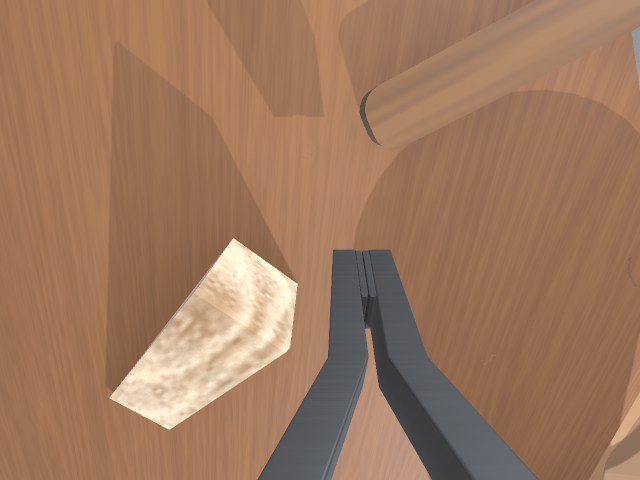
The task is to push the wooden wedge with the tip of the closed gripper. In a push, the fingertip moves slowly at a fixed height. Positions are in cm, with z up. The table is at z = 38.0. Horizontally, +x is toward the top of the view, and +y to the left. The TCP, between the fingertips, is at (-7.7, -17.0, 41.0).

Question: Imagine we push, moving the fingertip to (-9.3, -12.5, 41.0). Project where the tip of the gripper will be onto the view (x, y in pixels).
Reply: (197, 316)

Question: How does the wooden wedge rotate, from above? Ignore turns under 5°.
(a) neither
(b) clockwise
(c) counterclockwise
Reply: c
